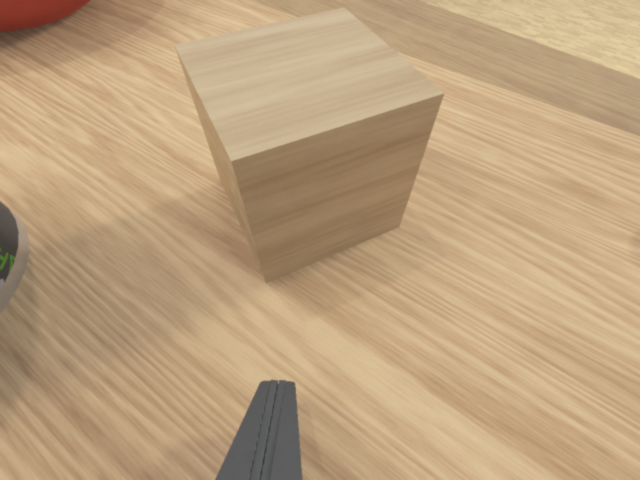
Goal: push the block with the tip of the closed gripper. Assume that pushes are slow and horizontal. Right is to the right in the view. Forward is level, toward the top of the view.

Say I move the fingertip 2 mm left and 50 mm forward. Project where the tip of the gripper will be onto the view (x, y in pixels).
(282, 222)

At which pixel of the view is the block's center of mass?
(303, 149)

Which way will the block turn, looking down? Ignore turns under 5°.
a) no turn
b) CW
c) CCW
b

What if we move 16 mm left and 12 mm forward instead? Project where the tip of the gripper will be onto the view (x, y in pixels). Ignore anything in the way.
(219, 339)
